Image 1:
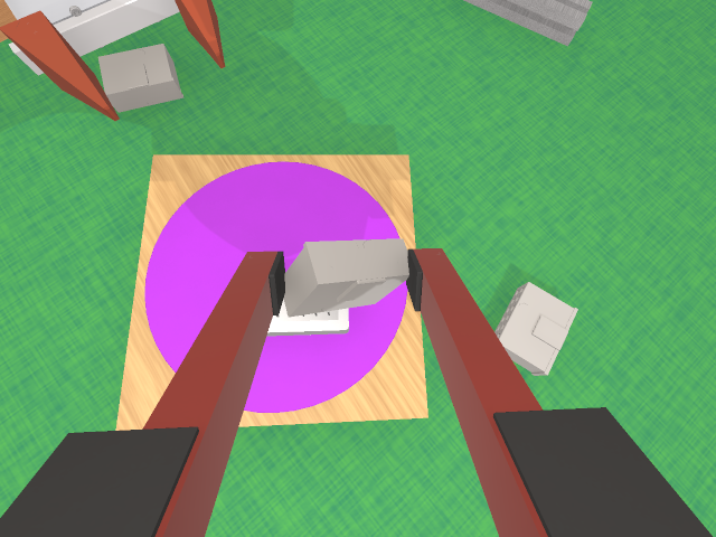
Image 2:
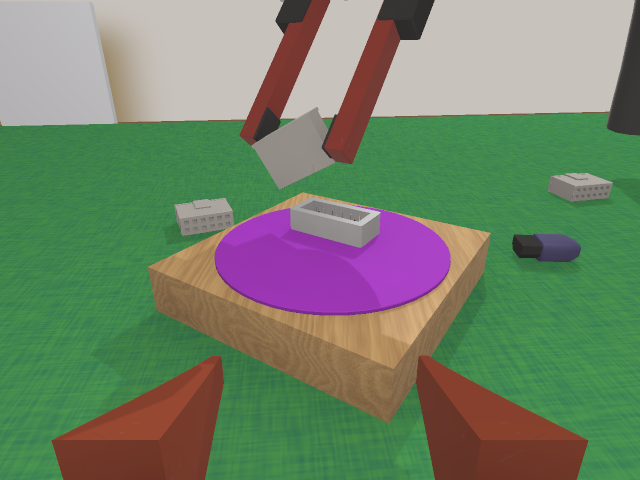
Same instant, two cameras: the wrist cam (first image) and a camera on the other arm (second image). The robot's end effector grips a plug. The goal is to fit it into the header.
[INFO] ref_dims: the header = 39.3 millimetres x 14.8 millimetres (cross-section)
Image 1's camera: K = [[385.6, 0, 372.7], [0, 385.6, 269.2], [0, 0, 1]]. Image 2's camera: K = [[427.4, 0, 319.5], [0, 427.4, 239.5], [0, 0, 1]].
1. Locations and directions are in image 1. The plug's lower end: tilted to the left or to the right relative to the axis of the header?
Left
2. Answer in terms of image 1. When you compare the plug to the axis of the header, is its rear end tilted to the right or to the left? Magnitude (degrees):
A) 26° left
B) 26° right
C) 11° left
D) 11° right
B
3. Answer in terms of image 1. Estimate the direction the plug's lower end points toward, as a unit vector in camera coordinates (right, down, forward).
[-0.49, 0.45, 0.75]
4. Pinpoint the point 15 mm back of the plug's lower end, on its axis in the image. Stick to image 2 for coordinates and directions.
(297, 149)
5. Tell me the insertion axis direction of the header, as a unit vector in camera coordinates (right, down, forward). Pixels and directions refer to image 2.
[0.01, 0.90, 0.43]
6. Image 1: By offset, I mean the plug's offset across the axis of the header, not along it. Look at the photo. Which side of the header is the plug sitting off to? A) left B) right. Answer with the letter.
B
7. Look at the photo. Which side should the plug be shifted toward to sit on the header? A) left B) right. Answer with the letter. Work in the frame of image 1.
A
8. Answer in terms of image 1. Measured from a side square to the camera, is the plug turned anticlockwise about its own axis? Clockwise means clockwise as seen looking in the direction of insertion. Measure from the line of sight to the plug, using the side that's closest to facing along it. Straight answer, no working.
No
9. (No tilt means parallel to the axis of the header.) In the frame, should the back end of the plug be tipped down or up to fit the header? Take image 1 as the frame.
down
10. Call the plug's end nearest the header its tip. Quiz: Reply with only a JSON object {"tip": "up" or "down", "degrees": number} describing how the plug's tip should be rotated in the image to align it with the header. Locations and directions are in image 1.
{"tip": "up", "degrees": 13}
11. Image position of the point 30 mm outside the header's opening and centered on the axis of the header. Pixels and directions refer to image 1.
(283, 289)
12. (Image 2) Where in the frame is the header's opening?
(334, 210)
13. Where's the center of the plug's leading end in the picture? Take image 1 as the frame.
(329, 293)
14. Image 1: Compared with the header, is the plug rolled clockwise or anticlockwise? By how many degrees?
15° anticlockwise
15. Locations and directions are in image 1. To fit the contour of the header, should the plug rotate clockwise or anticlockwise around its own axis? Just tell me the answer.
Clockwise
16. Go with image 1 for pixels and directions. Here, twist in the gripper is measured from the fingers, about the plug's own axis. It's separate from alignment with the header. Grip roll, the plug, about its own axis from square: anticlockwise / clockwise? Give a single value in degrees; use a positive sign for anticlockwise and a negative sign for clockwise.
+18
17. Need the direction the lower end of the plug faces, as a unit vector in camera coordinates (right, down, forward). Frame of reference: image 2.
[0.49, 0.82, 0.30]
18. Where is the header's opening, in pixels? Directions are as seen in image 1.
(294, 304)
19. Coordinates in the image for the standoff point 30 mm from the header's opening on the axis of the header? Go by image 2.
(335, 159)
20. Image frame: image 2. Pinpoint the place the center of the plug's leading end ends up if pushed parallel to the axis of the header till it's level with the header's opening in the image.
(310, 204)
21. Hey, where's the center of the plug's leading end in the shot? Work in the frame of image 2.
(310, 172)
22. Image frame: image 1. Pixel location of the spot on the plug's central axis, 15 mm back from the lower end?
(346, 277)
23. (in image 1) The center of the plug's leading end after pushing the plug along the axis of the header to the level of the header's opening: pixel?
(331, 303)
